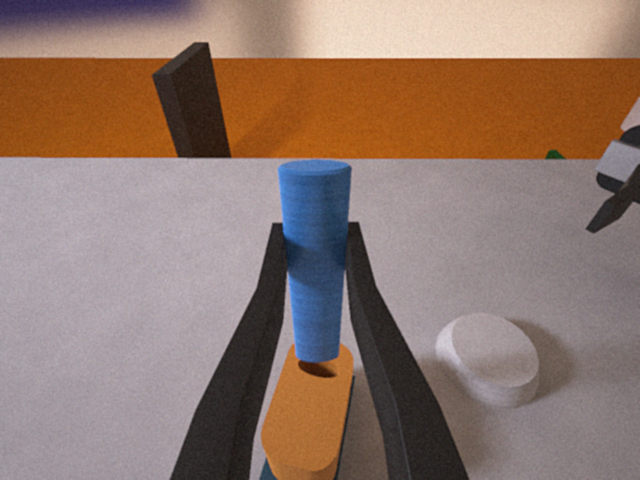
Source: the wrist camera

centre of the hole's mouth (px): x=318, y=367
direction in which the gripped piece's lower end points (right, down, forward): [0.00, 0.75, 0.66]
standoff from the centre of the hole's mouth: 16.8 mm
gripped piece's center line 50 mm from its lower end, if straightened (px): x=316, y=294
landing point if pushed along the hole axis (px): x=317, y=370
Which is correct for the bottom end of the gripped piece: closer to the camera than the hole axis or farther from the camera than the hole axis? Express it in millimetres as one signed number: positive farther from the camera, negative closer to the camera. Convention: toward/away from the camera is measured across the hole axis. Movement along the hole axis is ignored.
-1.8
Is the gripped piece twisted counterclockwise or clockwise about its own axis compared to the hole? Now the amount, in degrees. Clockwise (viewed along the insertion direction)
counterclockwise, 15.1°
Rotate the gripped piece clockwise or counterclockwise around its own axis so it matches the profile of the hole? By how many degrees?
clockwise, 15.1°
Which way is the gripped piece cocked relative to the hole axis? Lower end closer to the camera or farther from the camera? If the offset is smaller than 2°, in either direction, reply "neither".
neither
